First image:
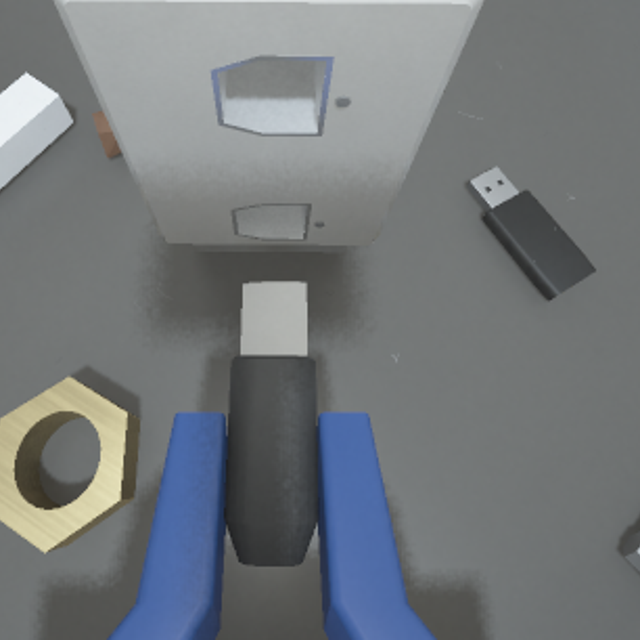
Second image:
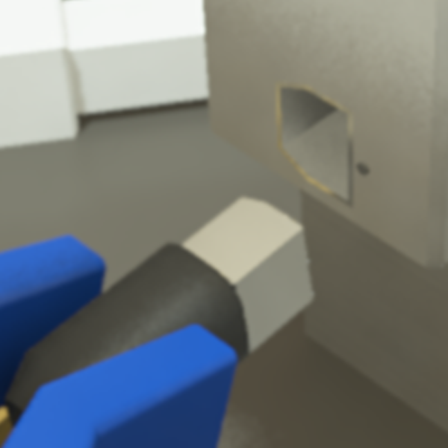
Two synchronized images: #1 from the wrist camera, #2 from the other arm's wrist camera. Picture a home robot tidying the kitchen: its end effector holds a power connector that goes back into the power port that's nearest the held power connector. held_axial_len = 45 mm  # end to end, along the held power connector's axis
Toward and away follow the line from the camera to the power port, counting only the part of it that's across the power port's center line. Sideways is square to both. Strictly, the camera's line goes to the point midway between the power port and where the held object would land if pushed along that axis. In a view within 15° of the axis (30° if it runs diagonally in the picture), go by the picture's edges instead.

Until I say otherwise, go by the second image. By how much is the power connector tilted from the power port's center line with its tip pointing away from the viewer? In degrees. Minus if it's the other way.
-5
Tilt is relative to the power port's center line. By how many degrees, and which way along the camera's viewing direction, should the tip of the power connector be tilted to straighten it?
5° away from the camera
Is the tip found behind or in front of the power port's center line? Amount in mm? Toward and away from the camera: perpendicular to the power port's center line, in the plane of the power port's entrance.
10.2 mm behind
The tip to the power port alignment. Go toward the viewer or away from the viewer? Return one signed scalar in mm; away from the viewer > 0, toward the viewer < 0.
-10.2
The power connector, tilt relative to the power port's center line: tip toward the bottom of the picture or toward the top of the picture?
up
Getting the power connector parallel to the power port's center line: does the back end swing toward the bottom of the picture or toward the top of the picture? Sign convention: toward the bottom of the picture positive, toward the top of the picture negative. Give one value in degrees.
-3
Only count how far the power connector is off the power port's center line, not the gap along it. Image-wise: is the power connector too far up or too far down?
Too far down
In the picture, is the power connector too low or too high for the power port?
It's too low in the picture.
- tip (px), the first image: (274, 288)
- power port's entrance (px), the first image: (270, 222)
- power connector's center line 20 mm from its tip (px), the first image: (272, 396)
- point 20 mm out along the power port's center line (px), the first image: (269, 330)
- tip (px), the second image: (277, 242)
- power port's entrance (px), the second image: (314, 137)
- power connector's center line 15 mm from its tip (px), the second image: (201, 305)
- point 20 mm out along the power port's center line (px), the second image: (210, 209)
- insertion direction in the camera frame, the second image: [0.67, -0.48, 0.56]
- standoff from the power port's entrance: 8.6 mm
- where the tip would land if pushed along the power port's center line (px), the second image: (320, 212)
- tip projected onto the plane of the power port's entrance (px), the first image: (274, 248)
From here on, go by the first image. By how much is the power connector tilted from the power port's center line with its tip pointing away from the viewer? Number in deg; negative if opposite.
-6
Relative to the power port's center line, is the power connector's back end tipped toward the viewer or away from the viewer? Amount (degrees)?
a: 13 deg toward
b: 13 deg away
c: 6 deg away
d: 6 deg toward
c
